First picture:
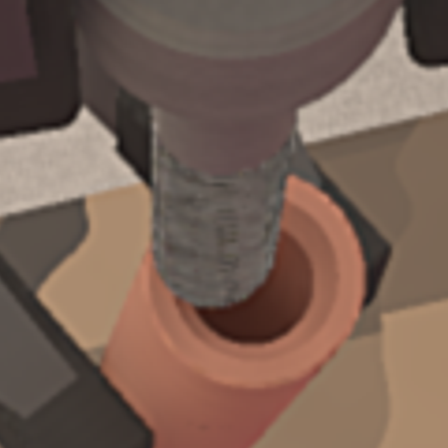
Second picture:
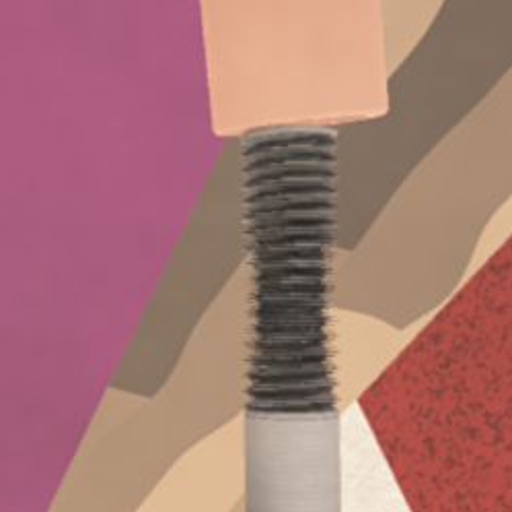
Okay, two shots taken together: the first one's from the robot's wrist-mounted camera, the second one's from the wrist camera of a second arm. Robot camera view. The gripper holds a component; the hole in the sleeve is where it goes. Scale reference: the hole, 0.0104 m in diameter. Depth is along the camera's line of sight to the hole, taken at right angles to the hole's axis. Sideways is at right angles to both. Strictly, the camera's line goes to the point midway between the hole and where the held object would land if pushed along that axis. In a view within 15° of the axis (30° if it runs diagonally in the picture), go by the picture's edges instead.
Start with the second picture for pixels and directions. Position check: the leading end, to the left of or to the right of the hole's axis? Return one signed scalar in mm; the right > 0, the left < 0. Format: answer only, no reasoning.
-1
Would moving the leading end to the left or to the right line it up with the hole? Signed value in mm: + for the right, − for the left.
1
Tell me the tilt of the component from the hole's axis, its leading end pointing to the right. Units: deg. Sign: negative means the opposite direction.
4.5
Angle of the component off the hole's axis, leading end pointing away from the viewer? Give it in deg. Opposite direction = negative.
6.6
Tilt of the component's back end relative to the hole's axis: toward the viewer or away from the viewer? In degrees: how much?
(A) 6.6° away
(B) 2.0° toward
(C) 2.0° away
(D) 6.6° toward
D
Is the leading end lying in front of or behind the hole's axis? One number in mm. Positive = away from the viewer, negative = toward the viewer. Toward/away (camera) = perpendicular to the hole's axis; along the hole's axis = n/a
-4
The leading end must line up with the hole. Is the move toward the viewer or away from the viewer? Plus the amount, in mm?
4 mm away
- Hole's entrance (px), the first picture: (254, 277)
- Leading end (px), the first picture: (213, 250)
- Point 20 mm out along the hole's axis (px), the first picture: (307, 193)
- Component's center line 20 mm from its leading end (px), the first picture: (221, 154)
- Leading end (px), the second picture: (288, 131)
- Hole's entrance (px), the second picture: (299, 124)
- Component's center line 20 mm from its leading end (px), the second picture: (290, 328)
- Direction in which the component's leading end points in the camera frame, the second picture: [-0.01, -1.00, -0.01]
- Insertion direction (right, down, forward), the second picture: [-0.12, -0.99, -0.10]
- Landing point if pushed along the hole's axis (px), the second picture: (287, 124)
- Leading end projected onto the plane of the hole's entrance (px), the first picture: (211, 252)
